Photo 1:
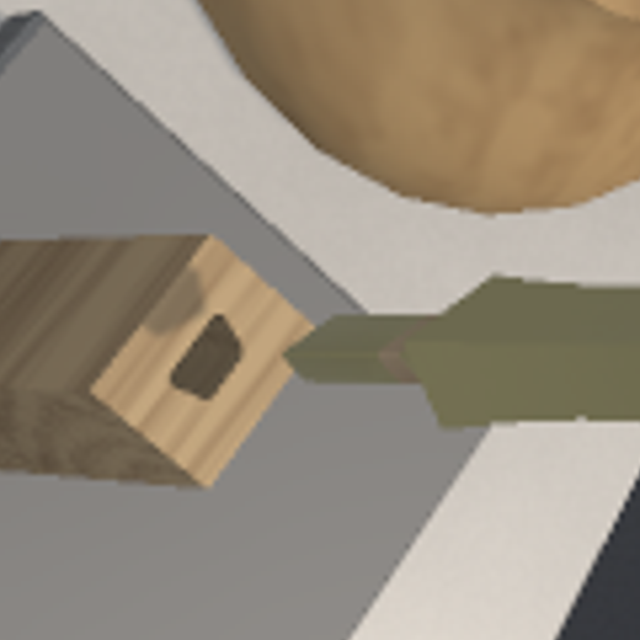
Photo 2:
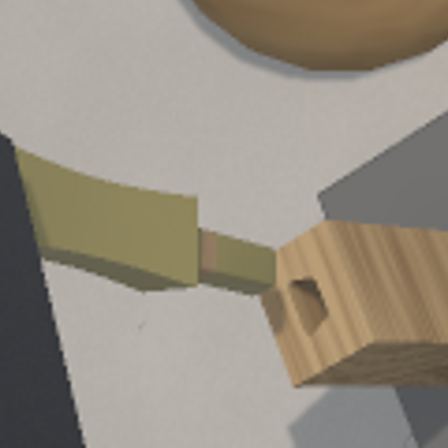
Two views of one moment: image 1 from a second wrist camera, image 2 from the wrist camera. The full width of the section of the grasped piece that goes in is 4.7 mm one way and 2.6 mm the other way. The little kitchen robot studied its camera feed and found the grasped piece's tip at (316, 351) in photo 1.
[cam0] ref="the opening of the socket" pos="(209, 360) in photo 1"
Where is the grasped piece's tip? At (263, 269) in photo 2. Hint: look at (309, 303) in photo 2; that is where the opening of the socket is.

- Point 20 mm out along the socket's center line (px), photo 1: (392, 366)
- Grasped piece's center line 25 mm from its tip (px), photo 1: (610, 352)
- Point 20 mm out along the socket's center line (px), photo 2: (164, 297)
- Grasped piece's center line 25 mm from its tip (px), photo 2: (80, 221)
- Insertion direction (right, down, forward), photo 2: [0.70, 0.15, 0.70]
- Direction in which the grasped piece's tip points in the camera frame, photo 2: [0.66, 0.26, 0.70]
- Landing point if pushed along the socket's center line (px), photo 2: (314, 272)
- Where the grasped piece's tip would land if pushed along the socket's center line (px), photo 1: (251, 349)

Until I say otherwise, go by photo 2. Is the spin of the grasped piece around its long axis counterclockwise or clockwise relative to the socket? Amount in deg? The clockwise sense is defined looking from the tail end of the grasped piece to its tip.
Clockwise, 22 degrees

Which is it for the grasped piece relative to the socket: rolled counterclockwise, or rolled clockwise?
Clockwise

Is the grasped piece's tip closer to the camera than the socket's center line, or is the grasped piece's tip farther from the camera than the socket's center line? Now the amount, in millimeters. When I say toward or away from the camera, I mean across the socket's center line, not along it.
Closer, 1 mm

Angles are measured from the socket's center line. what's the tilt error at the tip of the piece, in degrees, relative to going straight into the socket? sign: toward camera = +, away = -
-2°

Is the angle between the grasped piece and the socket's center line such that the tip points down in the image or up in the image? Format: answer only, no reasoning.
Down

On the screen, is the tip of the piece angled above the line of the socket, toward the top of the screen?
No

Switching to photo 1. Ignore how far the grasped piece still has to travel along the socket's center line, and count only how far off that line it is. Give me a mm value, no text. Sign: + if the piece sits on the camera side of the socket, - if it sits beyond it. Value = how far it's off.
-3
